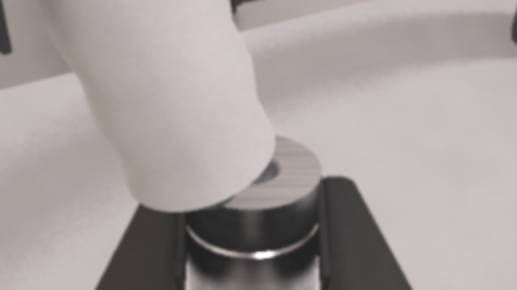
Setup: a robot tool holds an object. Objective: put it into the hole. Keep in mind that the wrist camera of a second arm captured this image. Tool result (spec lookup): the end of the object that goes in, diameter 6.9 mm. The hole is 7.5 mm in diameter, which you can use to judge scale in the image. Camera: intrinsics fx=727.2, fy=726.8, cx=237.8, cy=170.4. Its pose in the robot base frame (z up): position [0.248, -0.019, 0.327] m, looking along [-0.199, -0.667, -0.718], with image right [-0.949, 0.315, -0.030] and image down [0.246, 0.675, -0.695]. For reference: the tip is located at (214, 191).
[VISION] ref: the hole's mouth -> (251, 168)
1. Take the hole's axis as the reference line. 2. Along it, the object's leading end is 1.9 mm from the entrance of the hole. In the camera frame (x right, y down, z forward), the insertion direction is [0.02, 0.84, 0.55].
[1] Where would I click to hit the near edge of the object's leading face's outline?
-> (215, 209)
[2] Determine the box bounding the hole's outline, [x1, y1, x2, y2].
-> [225, 154, 277, 182]
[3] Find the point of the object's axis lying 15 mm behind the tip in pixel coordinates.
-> (177, 101)
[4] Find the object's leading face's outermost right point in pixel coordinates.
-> (239, 186)
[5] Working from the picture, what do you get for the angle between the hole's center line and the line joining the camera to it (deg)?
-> 57
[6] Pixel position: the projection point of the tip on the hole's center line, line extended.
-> (251, 156)
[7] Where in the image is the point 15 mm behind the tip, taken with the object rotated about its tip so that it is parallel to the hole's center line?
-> (209, 88)
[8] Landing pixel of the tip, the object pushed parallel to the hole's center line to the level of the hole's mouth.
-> (214, 203)
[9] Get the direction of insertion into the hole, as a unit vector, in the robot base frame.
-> [0.08, 0.21, -0.98]
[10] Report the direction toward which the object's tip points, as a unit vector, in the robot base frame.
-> [-0.20, 0.15, -0.97]
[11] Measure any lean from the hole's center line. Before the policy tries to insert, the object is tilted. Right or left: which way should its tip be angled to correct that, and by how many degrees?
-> Left, 15 degrees
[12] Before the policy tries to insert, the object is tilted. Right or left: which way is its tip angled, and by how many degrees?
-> Right, 15 degrees
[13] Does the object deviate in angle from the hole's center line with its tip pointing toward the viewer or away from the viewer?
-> Away
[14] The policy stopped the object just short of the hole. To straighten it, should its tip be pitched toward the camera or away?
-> Its tip should be pitched toward the camera.
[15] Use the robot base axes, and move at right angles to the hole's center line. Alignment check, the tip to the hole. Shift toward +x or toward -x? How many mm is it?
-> 7.3 mm -x
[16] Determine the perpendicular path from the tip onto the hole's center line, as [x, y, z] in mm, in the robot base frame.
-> [-7.3, -6.4, -2.0]
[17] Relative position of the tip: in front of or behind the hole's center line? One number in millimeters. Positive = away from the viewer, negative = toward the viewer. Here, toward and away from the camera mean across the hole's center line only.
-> -8.5
